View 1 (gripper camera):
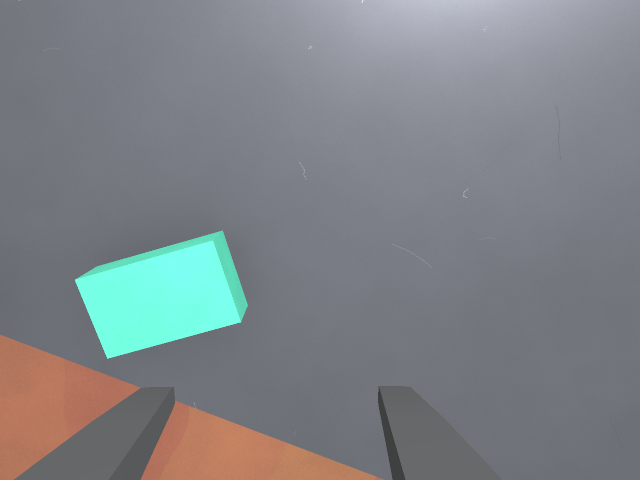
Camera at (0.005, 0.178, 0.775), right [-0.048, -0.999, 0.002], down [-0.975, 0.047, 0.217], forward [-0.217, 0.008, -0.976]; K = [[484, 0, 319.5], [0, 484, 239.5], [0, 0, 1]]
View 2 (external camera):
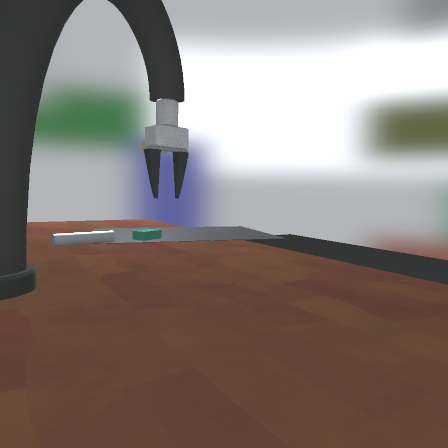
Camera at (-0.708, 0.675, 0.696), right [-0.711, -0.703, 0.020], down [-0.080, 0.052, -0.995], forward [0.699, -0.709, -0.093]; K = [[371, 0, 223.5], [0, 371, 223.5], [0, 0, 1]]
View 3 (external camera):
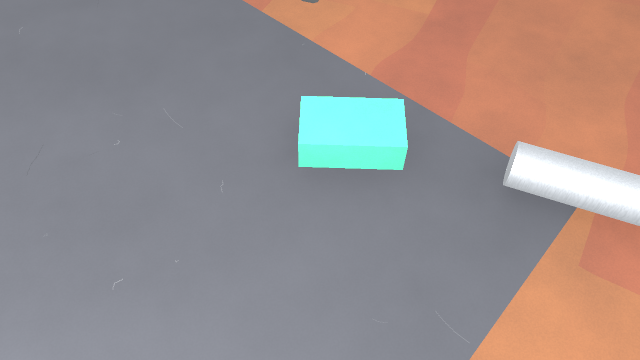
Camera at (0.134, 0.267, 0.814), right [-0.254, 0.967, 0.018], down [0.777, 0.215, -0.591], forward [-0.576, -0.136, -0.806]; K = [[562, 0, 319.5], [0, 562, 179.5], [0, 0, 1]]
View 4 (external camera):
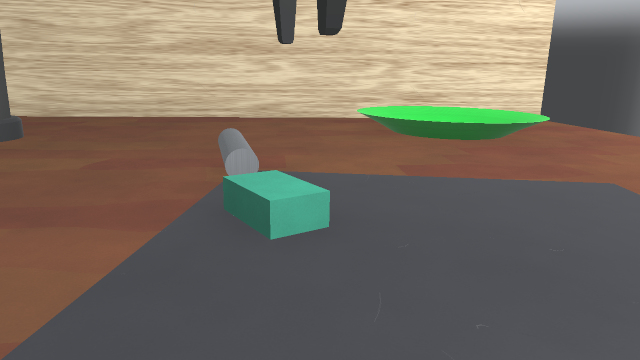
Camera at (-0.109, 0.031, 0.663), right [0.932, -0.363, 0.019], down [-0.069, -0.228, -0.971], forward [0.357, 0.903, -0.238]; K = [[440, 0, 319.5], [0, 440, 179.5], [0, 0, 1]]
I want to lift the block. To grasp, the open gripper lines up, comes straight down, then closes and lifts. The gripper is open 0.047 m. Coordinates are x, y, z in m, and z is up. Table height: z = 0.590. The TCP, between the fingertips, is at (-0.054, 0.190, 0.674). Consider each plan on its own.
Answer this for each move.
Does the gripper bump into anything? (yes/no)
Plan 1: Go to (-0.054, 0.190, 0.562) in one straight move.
yes
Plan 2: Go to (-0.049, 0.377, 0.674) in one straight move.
no
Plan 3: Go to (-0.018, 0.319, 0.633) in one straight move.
no
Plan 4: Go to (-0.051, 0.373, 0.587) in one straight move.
yes
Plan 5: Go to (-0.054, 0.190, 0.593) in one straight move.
yes
